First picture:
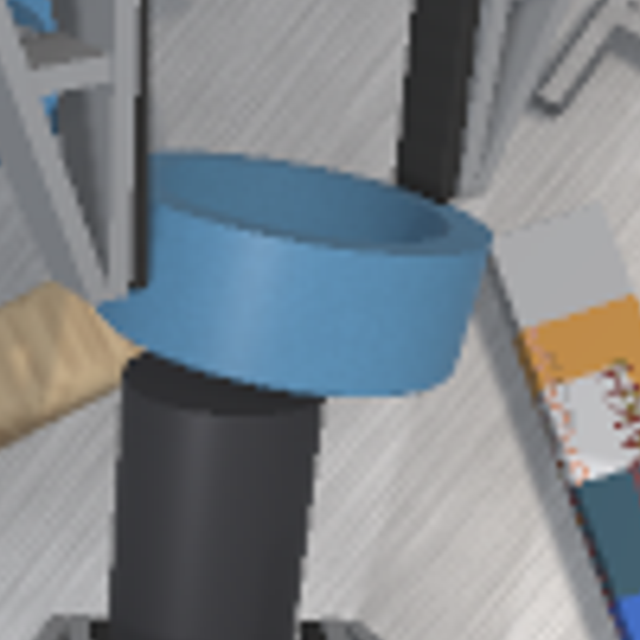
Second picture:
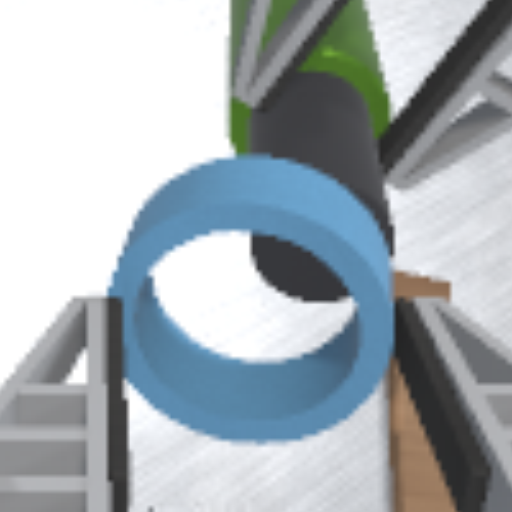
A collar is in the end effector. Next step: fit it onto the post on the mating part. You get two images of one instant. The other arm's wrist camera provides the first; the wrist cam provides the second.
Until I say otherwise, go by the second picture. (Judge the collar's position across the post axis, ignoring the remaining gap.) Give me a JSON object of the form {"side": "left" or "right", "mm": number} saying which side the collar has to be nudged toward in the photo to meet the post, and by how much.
{"side": "right", "mm": 7.4}
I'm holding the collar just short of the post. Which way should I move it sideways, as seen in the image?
Right.
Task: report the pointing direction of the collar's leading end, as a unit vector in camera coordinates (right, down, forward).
[0.18, -0.46, 0.87]
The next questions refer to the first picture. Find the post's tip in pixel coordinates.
(223, 377)
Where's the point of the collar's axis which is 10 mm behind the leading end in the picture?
(299, 205)
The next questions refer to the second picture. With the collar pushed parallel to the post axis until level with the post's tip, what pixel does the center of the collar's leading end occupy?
(254, 265)
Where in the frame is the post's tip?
(322, 245)
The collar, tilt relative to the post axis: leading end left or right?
Right
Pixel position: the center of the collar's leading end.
(255, 275)
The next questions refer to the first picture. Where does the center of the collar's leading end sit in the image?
(271, 329)
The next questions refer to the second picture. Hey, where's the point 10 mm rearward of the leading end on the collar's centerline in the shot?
(246, 327)
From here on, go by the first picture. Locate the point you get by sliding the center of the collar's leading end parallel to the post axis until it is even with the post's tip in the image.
(269, 350)
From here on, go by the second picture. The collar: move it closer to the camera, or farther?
Closer
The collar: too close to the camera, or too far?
Too far
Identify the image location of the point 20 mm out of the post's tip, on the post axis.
(335, 363)
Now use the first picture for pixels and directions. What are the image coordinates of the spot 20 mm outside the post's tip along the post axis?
(248, 108)
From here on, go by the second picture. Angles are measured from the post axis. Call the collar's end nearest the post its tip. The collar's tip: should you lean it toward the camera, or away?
toward
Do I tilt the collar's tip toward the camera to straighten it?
Yes.
